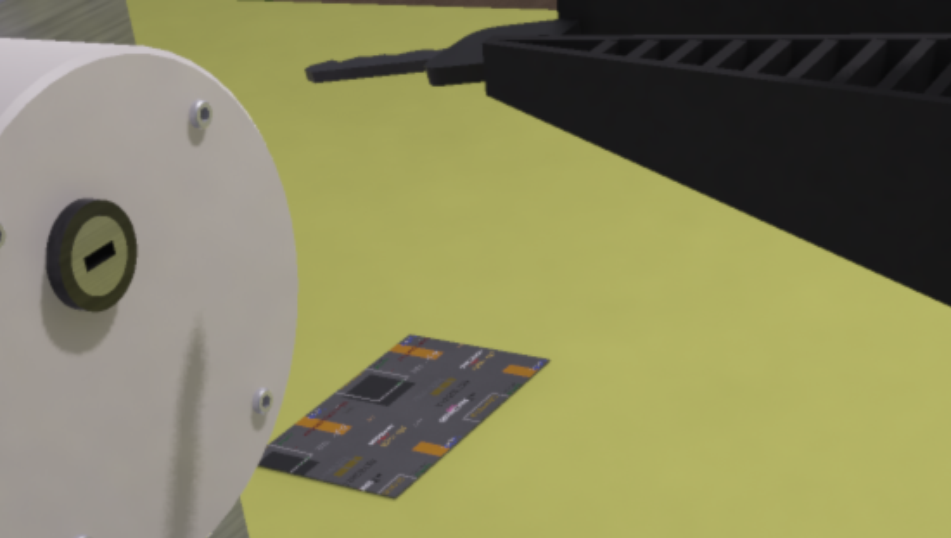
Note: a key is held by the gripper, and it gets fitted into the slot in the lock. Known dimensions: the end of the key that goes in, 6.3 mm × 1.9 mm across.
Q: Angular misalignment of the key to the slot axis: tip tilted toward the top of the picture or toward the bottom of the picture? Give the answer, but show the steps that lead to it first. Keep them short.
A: Tip at (309, 72)
30 mm back along its center line: (466, 55)
If it were straight, that would be at (469, 83)
The difference has a component of 26.4 px toward the top of the picture
At about 6.65 px/mm, that's 26.4 / 6.65 = 4.0 mm
Its back end leans asin(4.0 / 30) = 8° that way, so its tip points toward the bottom of the picture
=> Down
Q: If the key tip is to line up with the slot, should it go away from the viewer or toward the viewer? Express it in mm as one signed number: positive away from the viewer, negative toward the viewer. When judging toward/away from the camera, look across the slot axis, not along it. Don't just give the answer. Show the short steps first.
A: Tip at (309, 72), slot at (99, 256)
Gap along the axis ≈ 15.2 mm
Pushed straight in, it lands at (233, 68)
Its miss has a component of 120.7 px away from the viewer
Scale that way ≈ 4.11 px/mm
Offset = 120.7 / 4.11 = 29.4 mm
=> -29.4
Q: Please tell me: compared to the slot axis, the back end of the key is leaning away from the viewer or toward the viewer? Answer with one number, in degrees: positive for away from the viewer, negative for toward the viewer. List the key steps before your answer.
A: Tip at (309, 72)
30 mm back along its center line: (466, 55)
If it were straight, that would be at (469, 83)
The difference has a component of 3.8 px toward the viewer
At about 3.34 px/mm, that's 3.8 / 3.34 = 1.1 mm
Its back end leans asin(1.1 / 30) = 2° that way, so its tip points away from the viewer
=> -2
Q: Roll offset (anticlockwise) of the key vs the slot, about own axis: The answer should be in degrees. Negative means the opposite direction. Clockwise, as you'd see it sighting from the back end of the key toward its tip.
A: 0
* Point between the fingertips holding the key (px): (526, 40)
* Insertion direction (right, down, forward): [-0.88, -0.14, 0.46]
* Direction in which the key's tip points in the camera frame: [-0.86, -0.01, 0.51]
